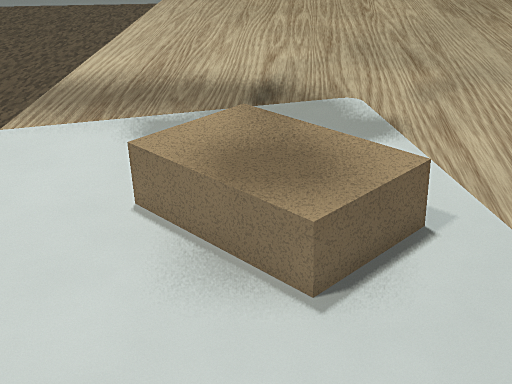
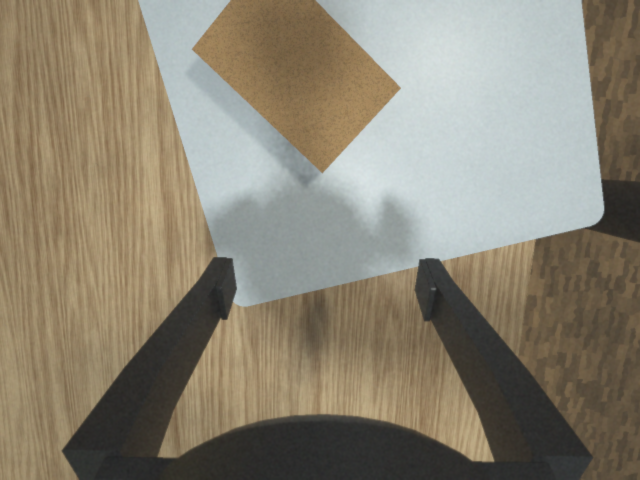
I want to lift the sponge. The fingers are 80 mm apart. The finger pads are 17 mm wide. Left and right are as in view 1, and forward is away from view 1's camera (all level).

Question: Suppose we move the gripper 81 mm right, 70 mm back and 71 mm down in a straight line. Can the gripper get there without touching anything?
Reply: Yes.
